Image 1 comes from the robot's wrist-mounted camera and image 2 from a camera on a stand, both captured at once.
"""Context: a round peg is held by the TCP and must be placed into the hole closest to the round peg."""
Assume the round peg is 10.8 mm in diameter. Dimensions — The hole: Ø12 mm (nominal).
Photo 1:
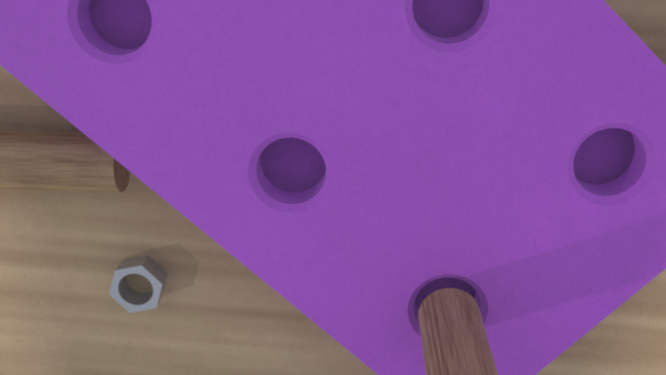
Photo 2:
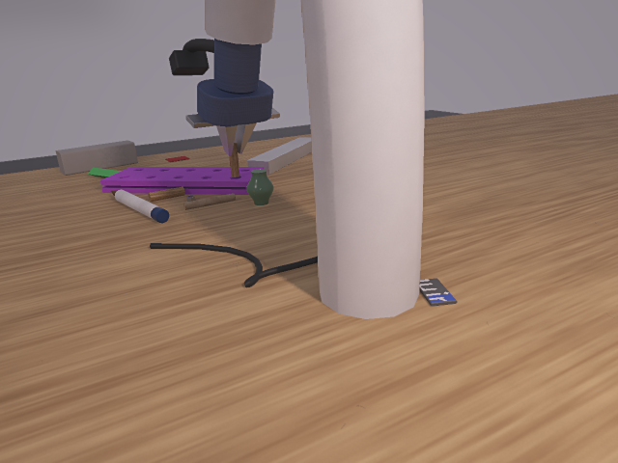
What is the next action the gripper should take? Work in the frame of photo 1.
It's lined up and straight, so push it straight in.
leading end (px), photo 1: [448, 315]
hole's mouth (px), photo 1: [447, 310]
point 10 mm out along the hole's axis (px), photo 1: [454, 340]
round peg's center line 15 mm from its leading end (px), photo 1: [459, 363]
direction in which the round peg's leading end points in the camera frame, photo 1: [0.04, -0.35, 0.94]
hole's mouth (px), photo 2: [235, 177]
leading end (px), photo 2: [235, 176]
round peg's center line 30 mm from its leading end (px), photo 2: [233, 152]
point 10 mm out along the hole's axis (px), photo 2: [234, 169]
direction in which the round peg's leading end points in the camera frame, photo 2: [0.04, 0.93, 0.35]
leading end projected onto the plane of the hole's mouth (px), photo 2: [235, 177]
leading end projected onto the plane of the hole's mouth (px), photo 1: [447, 310]
